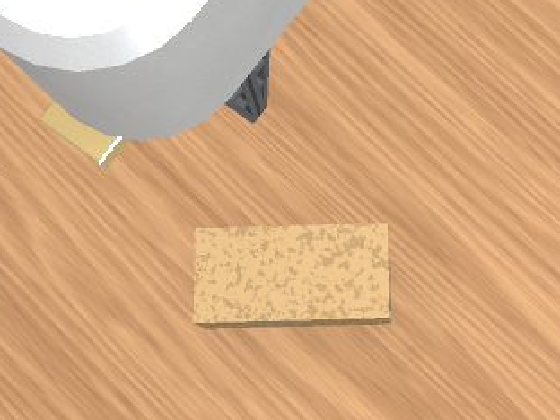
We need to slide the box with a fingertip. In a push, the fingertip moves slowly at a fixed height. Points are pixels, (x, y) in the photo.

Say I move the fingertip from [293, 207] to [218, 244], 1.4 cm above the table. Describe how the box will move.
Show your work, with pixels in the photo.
In the photo, it goes mostly left.
The center of mass is at [295, 277].
The push's line passes above the center of mass.
Pushing left, above the center of mass, turns it counterclockwise.
Answer: It slides, and turns counterclockwise by about 10° (seen from above).
